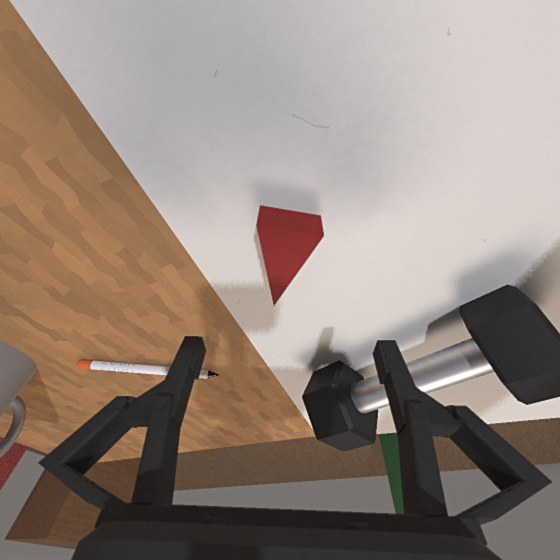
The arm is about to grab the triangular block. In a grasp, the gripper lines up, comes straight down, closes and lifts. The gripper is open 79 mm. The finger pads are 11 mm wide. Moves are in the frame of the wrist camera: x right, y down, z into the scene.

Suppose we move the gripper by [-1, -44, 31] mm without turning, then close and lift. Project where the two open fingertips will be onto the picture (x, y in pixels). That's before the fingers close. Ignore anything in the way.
[217, 255] and [354, 256]

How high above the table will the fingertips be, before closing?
12 mm

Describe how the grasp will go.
It's held firmly, and lifts cleanly.

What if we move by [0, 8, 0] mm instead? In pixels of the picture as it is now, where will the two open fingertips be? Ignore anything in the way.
[204, 359] and [374, 363]

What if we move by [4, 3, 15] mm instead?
[219, 342] and [371, 345]

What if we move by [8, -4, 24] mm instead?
[231, 325] and [374, 328]

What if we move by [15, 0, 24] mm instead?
[244, 333] and [387, 336]

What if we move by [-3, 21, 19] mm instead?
[208, 373] and [356, 377]

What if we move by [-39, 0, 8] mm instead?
[129, 339] and [288, 343]

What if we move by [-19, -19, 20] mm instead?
[179, 299] and [326, 302]

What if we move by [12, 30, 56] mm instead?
[244, 368] and [363, 371]
